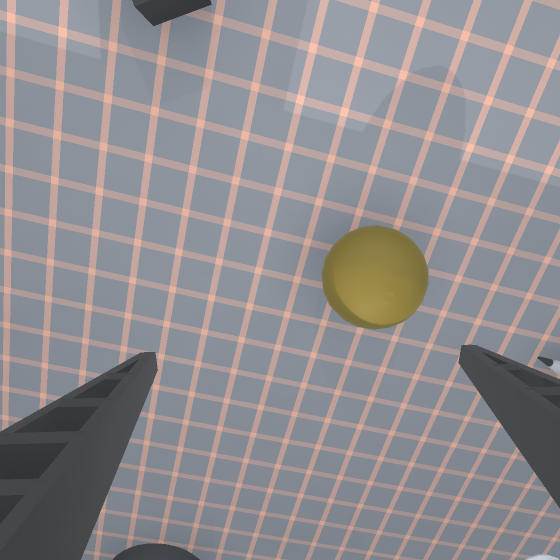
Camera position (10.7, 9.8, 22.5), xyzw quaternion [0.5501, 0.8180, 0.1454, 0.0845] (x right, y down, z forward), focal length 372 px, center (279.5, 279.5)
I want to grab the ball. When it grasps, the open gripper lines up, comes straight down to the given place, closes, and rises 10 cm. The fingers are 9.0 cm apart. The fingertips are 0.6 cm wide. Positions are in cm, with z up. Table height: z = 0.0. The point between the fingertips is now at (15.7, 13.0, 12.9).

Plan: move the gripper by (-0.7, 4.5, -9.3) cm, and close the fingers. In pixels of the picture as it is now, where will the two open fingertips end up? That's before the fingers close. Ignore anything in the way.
(290, 285) and (455, 282)

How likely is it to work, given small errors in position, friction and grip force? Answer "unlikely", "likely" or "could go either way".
likely

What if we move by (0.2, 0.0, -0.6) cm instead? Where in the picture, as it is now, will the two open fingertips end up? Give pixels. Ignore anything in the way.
(159, 357) and (447, 350)

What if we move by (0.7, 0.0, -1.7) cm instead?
(165, 351) and (426, 345)
